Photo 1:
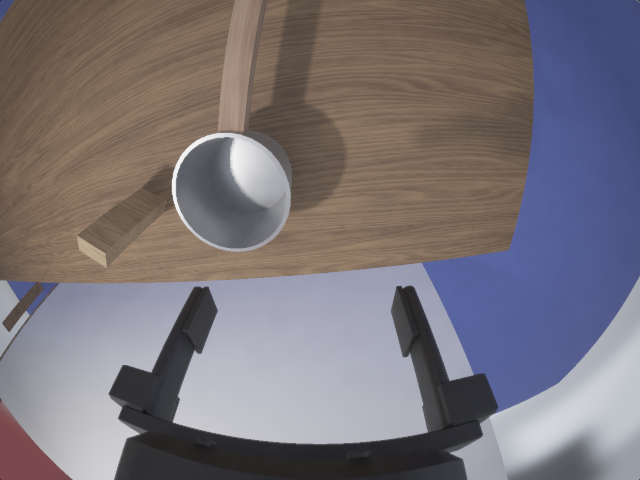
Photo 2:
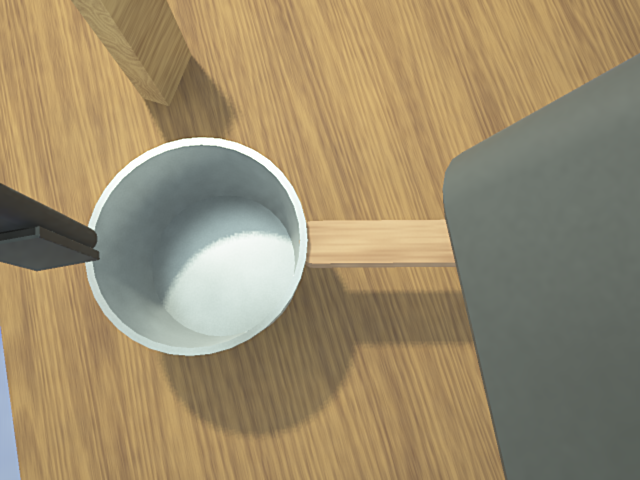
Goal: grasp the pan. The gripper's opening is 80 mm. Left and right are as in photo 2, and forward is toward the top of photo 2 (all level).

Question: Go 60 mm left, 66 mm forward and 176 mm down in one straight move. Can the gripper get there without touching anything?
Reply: No
